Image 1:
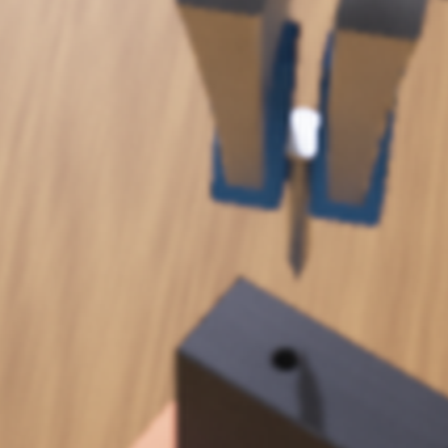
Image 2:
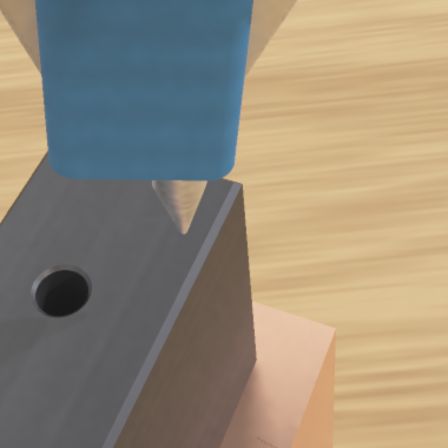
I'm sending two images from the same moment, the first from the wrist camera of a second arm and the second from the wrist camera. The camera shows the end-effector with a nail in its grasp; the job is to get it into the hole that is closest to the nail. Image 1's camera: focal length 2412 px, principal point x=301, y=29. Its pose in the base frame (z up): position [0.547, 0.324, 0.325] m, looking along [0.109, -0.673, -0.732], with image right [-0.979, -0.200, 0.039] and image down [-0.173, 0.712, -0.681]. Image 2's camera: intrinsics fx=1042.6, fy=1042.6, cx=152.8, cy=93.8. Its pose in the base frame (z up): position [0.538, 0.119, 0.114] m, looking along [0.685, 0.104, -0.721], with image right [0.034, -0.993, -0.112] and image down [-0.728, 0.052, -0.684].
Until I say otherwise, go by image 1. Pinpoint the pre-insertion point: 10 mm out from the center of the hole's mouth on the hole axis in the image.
x=287, y=315
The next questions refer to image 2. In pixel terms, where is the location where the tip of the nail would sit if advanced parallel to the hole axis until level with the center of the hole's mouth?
x=191, y=281
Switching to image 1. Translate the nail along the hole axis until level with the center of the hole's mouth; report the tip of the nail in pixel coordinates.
x=295, y=305
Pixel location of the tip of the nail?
x=297, y=279
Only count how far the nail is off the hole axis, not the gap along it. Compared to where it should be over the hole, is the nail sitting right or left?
right
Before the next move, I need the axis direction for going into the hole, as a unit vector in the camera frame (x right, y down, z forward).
[-0.04, 0.68, 0.73]
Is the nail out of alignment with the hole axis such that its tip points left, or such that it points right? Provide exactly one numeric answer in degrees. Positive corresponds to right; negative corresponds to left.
+1
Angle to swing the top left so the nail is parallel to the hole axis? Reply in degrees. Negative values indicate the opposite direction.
-1
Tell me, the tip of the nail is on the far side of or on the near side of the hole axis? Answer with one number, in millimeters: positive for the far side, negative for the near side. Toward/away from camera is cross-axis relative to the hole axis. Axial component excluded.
+9.1
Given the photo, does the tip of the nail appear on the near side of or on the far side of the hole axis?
far side
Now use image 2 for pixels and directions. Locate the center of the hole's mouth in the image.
x=61, y=290
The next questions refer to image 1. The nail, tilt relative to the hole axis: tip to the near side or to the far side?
near side
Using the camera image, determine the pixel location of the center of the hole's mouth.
x=285, y=358
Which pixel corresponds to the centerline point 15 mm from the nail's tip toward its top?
x=300, y=206
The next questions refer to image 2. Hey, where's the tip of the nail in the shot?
x=183, y=230
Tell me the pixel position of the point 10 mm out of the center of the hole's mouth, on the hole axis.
x=33, y=203
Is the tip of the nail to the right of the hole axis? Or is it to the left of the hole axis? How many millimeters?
9.0 mm right
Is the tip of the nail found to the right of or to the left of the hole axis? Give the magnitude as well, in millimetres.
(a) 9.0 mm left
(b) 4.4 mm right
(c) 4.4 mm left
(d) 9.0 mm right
d
